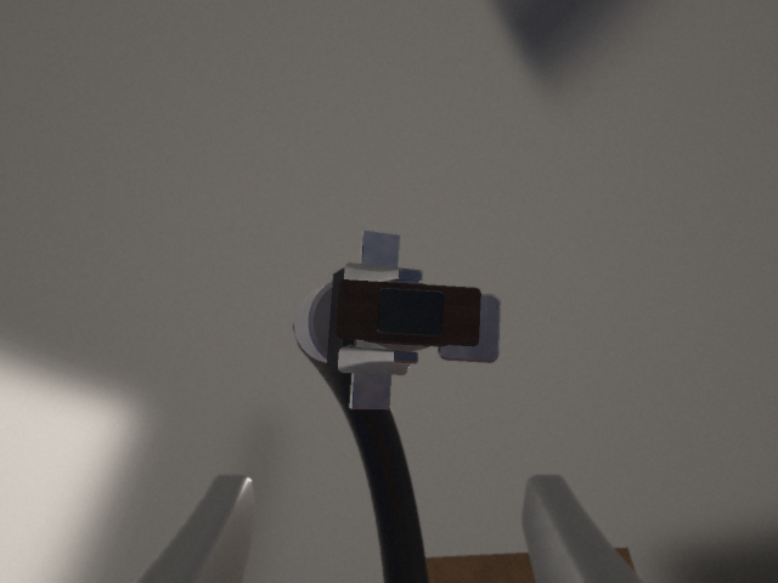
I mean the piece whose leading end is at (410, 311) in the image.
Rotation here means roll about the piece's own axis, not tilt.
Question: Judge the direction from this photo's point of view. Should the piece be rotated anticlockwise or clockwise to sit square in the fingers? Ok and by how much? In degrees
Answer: 0°

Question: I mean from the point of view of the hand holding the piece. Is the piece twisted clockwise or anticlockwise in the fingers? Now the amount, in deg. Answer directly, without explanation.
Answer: 0°
